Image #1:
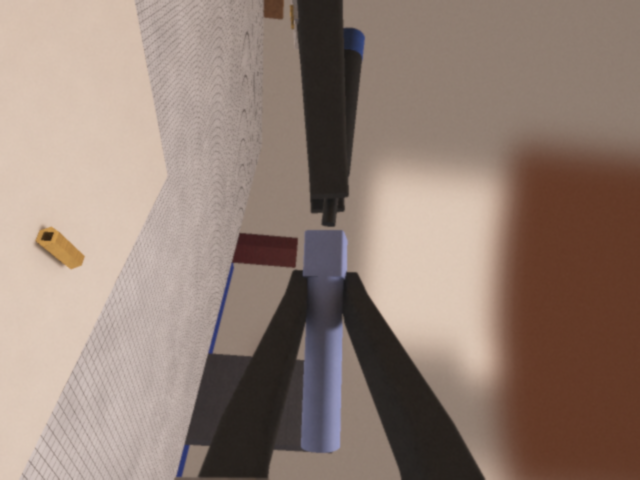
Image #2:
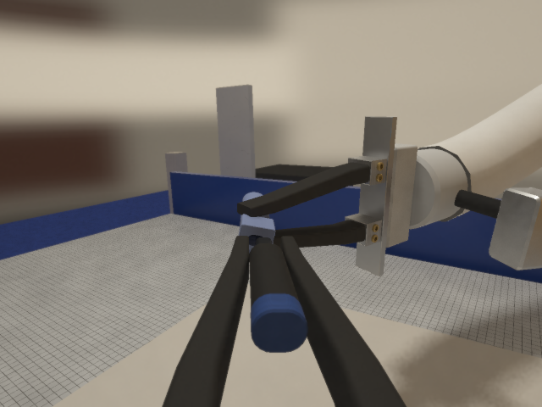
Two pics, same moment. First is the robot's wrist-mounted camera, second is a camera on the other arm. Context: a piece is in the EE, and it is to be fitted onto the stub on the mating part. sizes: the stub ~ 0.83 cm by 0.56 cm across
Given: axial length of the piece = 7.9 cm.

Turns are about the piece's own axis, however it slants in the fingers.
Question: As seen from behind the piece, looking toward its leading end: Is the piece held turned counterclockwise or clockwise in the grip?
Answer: counterclockwise
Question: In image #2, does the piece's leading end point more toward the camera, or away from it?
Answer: toward
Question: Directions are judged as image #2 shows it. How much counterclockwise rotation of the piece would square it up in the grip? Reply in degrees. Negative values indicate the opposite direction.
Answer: 11.5
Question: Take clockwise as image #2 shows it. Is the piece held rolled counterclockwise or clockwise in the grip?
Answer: clockwise
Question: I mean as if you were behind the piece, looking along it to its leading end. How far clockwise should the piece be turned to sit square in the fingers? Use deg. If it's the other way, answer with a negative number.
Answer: 11.5
